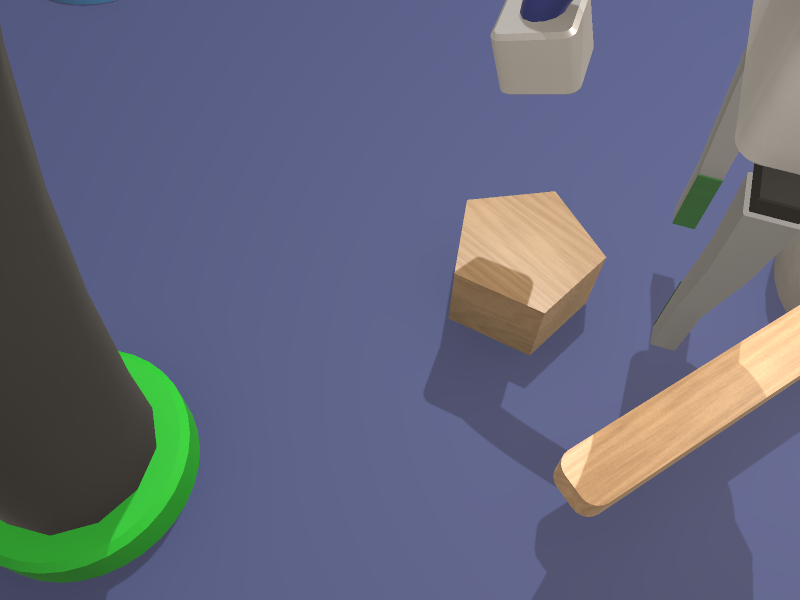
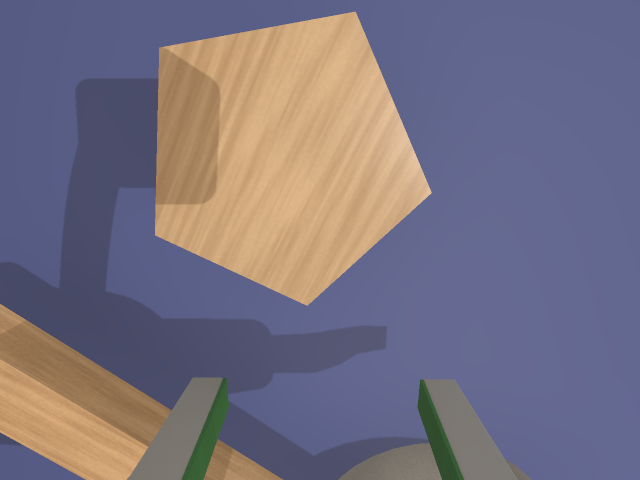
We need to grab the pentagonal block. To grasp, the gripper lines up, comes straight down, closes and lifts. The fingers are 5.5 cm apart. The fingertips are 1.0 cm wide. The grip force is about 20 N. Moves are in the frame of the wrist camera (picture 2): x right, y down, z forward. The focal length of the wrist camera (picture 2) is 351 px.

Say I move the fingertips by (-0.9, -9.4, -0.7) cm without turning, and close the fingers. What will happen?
It's held firmly, and lifts cleanly.

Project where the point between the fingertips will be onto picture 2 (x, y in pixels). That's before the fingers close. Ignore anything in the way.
(289, 54)

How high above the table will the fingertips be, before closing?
1.3 cm
